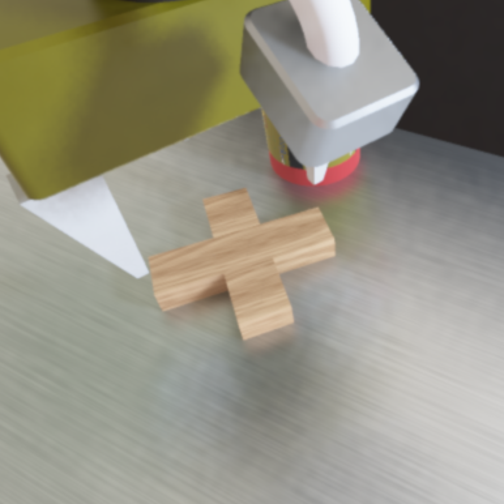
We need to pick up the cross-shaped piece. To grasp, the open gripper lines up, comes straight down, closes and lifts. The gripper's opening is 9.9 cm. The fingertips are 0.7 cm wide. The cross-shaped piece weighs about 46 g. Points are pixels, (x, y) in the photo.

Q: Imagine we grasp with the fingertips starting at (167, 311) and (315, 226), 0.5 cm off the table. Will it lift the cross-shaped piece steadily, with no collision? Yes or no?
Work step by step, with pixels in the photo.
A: Way in: a finger hits the cross-shaped piece at (311, 212).
Answer: No
